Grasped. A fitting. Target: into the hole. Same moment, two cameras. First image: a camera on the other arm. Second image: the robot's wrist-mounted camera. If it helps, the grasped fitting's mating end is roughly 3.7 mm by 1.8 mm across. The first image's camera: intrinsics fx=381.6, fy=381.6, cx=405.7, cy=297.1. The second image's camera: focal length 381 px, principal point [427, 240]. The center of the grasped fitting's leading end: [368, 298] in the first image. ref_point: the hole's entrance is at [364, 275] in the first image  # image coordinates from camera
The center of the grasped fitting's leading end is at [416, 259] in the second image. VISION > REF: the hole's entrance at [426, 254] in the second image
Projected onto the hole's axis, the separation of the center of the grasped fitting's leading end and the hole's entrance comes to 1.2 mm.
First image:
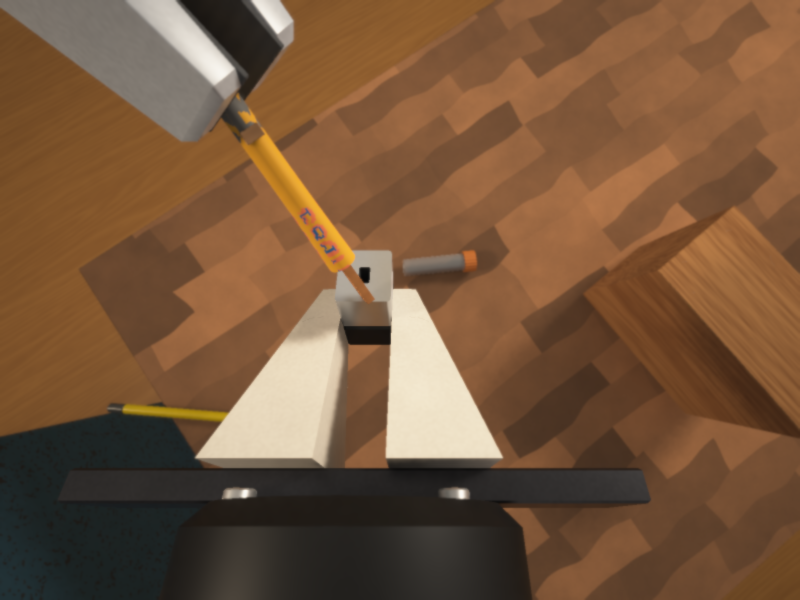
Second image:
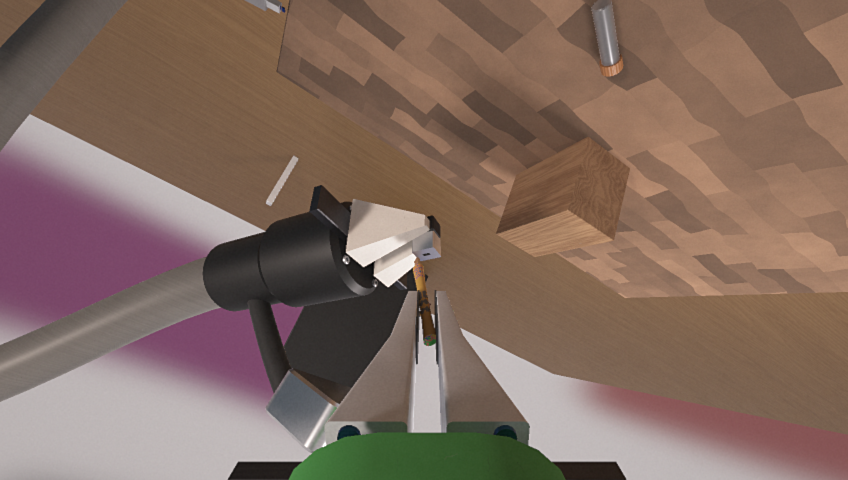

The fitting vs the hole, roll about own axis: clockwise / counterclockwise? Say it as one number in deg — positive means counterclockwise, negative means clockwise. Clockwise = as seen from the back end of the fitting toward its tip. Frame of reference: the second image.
35

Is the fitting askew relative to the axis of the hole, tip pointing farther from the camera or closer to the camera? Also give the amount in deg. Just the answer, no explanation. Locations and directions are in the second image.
32° farther

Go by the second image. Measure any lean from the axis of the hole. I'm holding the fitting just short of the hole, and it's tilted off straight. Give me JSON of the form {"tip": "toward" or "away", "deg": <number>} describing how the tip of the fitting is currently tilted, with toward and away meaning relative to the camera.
{"tip": "away", "deg": 32}

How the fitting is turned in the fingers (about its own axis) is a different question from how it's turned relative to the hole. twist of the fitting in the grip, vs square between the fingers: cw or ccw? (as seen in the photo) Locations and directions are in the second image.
cw

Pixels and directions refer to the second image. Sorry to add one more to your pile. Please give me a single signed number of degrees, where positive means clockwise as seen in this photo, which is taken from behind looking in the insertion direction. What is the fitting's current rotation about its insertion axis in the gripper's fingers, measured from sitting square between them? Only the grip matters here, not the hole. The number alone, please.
30

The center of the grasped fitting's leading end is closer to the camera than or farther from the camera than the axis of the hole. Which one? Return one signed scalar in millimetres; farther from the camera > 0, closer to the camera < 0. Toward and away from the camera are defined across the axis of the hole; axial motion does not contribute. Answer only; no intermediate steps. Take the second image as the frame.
4.1

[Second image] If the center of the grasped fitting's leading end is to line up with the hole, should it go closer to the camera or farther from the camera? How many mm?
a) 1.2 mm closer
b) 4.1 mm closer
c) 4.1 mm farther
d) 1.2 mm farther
b

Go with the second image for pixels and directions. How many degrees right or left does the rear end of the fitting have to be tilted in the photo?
5° left.

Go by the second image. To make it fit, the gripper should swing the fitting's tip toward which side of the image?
Right

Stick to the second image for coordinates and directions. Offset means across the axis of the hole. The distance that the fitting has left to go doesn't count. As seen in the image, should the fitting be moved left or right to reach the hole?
Right

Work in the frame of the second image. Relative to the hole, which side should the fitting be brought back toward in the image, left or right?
Right
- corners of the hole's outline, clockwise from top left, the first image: [359, 267], [369, 267], [368, 282], [358, 282]
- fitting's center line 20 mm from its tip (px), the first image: [314, 222]
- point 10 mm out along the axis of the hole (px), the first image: [359, 246]
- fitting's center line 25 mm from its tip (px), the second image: [420, 281]
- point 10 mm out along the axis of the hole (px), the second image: [426, 269]
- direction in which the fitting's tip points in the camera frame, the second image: [-0.11, -0.43, 0.89]
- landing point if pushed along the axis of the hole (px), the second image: [416, 257]
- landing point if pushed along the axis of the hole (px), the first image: [369, 301]

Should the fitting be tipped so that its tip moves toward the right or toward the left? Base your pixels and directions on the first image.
Its tip should move toward the left.

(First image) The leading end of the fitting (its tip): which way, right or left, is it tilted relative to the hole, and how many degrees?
Right, 22°
